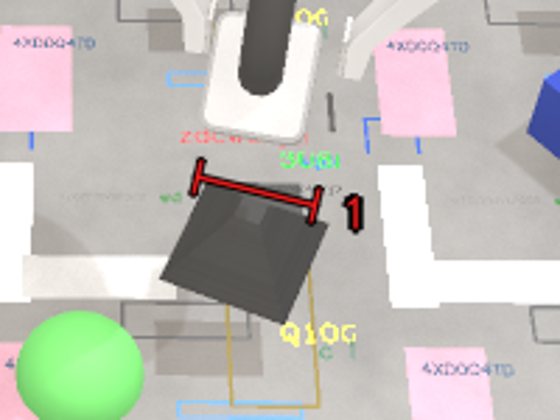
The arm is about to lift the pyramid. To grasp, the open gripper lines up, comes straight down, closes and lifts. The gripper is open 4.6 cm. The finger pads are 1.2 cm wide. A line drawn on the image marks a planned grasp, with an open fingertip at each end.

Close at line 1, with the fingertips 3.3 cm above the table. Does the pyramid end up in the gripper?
No
